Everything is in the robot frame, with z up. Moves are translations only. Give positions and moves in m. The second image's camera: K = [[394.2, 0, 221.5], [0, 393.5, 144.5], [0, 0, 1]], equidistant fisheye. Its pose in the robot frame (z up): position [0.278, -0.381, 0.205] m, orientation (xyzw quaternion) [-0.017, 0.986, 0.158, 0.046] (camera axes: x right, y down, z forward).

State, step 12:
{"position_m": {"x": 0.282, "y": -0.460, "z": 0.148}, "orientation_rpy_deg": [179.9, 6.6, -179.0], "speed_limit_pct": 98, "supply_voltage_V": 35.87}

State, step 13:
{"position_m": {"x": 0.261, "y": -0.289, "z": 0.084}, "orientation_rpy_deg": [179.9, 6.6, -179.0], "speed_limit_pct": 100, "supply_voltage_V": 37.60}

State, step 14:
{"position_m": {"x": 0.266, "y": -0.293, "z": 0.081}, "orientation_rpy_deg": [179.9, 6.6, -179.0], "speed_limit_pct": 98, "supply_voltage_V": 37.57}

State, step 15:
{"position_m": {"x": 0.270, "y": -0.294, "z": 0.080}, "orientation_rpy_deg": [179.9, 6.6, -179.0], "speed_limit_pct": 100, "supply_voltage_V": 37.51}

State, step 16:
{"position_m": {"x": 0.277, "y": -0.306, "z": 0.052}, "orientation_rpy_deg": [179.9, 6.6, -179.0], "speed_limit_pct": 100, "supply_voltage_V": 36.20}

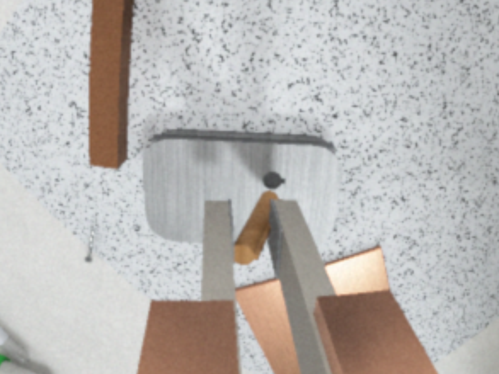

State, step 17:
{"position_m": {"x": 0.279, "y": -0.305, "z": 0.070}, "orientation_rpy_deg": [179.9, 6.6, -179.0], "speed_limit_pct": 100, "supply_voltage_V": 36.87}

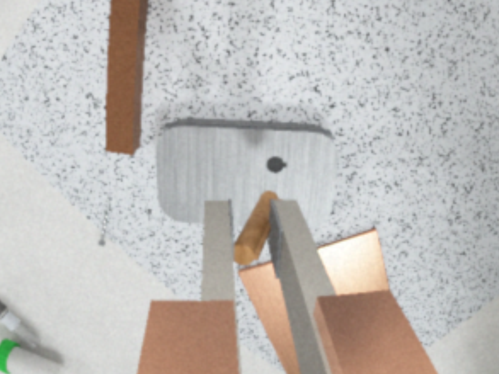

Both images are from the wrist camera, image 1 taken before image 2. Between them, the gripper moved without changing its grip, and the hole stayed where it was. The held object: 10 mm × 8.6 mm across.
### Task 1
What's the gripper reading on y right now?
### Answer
-0.305
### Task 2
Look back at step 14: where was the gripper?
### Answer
{"x": 0.266, "y": -0.293, "z": 0.081}
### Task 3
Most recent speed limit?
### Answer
100%
